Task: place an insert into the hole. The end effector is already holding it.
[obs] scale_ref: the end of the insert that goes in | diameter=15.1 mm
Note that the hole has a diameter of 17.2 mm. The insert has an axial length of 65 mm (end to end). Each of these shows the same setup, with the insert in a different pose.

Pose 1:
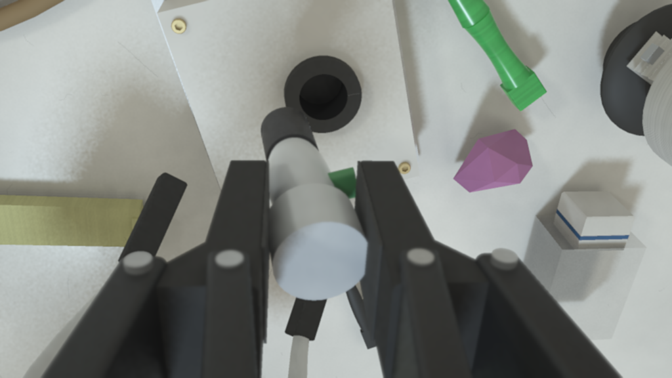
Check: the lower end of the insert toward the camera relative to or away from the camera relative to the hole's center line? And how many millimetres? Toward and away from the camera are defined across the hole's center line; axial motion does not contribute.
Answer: Toward, 4.3 mm
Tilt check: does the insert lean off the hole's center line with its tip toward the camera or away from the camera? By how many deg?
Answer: Toward, 3°
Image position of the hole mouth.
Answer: (323, 97)
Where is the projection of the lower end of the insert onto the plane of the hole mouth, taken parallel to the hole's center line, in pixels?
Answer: (280, 94)
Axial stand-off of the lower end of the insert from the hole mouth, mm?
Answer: 29.1 mm

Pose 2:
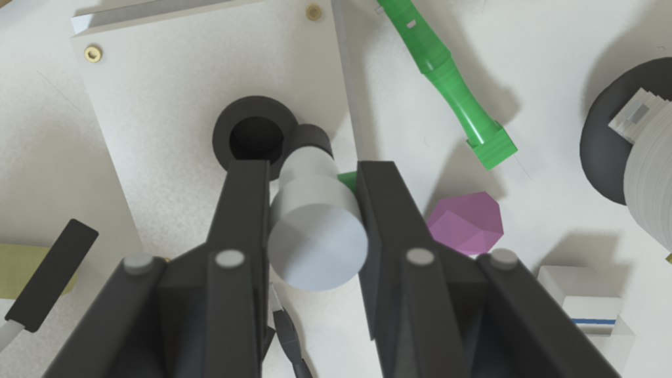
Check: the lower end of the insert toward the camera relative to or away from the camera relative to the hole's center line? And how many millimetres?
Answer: Away, 0.8 mm
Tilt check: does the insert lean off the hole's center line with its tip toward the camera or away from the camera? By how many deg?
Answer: 0°
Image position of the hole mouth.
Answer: (257, 142)
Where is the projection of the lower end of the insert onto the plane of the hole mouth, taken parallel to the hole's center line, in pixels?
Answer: (306, 145)
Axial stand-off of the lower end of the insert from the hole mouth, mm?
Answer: 0.2 mm

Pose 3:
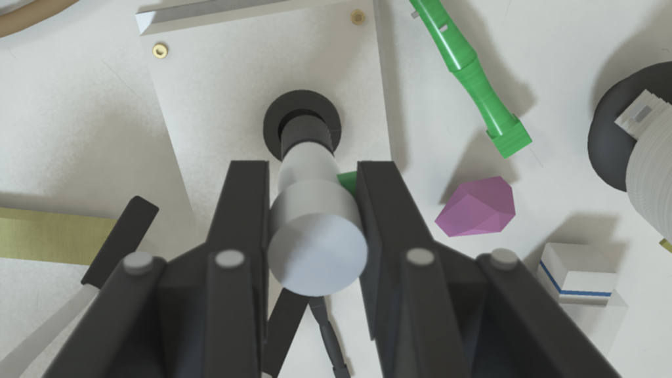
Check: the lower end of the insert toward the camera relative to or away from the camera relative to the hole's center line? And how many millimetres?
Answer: Toward, 7.1 mm
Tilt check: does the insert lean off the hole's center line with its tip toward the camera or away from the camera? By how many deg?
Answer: 0°
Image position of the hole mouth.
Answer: (302, 131)
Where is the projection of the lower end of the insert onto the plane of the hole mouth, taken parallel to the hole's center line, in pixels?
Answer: (303, 112)
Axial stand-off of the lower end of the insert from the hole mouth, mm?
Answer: 21.7 mm

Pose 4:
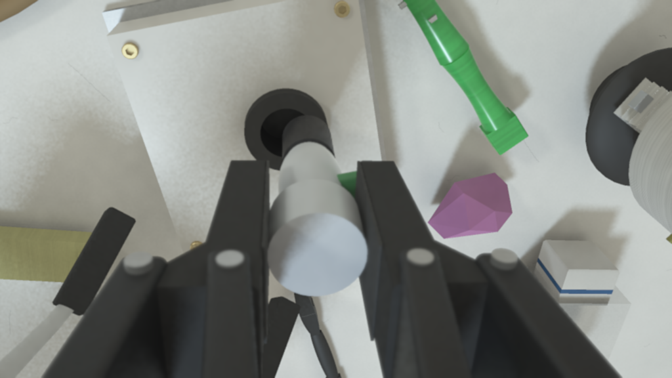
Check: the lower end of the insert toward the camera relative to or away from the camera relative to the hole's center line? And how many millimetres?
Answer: Toward, 2.0 mm
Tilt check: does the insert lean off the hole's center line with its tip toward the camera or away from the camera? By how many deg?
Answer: 0°
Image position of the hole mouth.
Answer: (286, 133)
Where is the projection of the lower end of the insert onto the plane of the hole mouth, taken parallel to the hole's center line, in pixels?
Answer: (304, 125)
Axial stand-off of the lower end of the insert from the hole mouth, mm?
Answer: 10.1 mm

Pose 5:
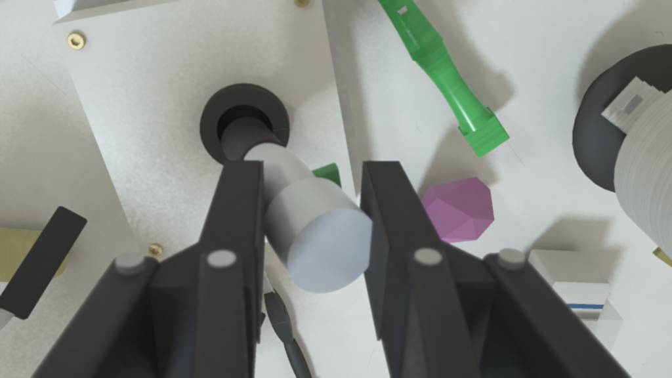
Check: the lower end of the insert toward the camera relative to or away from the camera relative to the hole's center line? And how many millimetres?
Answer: Away, 1.6 mm
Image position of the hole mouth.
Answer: (244, 131)
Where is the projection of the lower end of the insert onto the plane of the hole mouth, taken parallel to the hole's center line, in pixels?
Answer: (245, 136)
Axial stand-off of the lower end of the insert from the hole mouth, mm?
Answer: 2.6 mm

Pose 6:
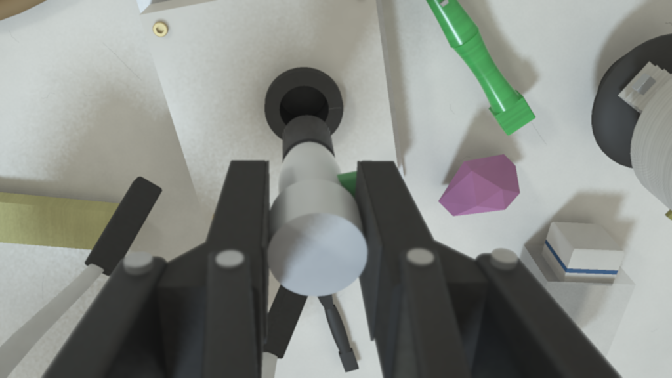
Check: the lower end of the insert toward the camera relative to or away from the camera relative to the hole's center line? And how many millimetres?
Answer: 0.0 mm
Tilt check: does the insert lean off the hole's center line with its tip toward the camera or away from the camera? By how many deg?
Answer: 0°
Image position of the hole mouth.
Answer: (304, 109)
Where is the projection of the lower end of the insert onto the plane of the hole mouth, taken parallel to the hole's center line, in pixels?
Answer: (304, 109)
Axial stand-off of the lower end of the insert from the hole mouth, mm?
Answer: 24.6 mm

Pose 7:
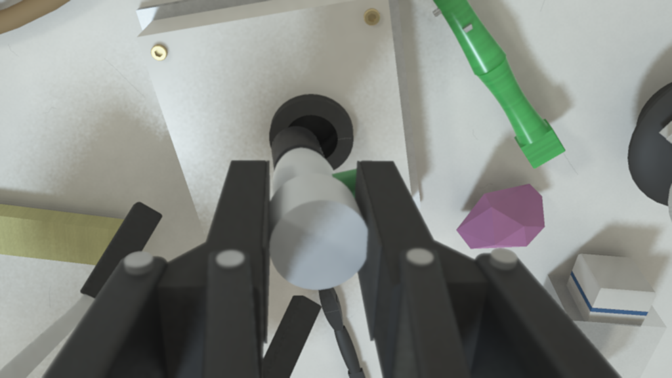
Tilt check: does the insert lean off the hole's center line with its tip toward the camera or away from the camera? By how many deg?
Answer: Away, 9°
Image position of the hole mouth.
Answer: (311, 139)
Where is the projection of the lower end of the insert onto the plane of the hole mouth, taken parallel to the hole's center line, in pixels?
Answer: (296, 138)
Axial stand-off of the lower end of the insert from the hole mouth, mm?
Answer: 7.5 mm

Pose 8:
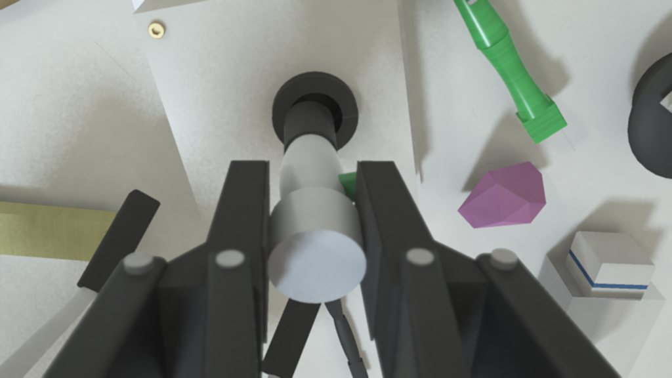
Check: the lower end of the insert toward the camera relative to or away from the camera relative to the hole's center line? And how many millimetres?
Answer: Toward, 1.5 mm
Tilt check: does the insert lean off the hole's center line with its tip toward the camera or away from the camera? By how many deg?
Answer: Toward, 4°
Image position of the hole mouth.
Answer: (315, 118)
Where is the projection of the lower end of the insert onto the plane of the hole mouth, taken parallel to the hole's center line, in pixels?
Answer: (308, 114)
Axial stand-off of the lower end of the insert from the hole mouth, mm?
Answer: 5.8 mm
